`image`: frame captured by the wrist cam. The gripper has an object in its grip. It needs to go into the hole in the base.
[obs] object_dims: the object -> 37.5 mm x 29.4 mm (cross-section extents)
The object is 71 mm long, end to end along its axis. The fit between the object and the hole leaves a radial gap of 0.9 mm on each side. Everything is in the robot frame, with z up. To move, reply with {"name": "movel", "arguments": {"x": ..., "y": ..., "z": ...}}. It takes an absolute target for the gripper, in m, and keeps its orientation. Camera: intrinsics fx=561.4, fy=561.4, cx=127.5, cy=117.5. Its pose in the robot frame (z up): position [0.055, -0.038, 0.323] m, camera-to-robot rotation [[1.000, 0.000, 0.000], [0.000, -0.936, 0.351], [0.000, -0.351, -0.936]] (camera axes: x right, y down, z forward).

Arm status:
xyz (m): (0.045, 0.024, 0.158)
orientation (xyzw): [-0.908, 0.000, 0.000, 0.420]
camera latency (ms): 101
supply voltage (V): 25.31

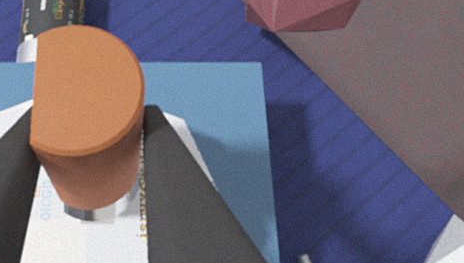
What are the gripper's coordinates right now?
(0.045, 0.024, 0.158)

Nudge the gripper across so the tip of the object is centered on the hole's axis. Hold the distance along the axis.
{"name": "movel", "arguments": {"x": 0.045, "y": 0.024, "z": 0.158}}

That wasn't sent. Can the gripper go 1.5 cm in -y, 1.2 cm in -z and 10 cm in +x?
{"name": "movel", "arguments": {"x": 0.145, "y": 0.009, "z": 0.146}}
